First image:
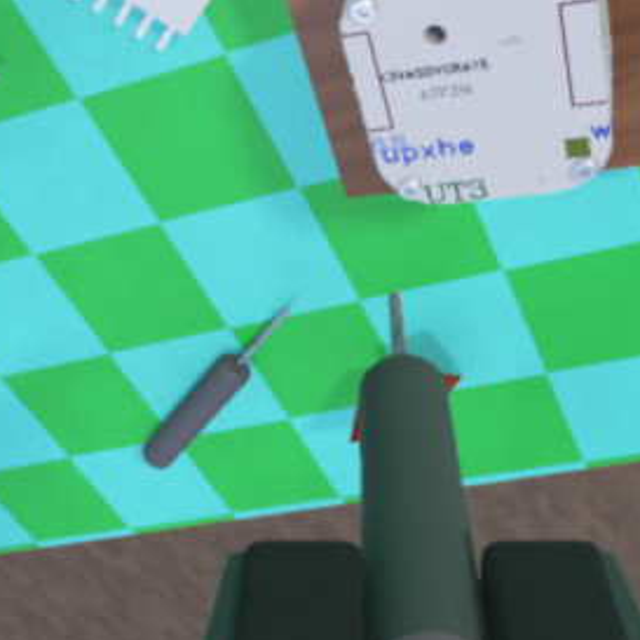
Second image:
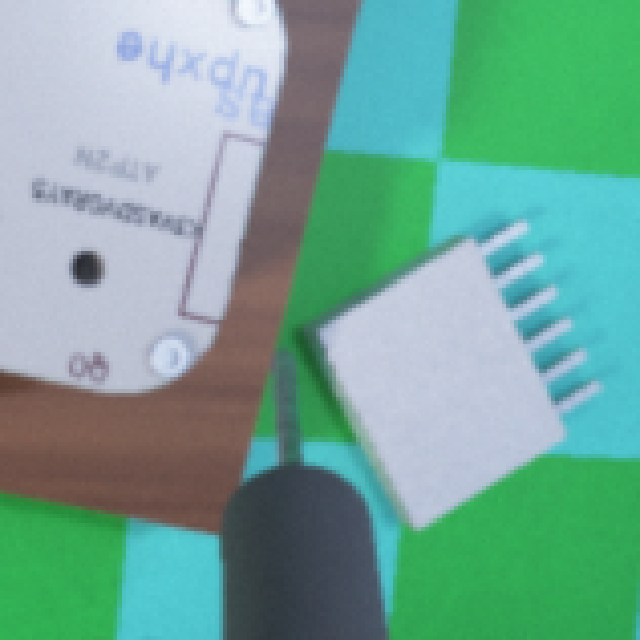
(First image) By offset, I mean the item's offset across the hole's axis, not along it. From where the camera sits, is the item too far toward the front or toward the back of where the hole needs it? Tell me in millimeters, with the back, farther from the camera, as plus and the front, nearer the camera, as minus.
-1.5 mm
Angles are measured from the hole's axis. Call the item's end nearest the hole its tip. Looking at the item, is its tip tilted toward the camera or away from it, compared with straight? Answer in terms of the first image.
away
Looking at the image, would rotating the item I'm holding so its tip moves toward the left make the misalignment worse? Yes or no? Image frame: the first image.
Yes
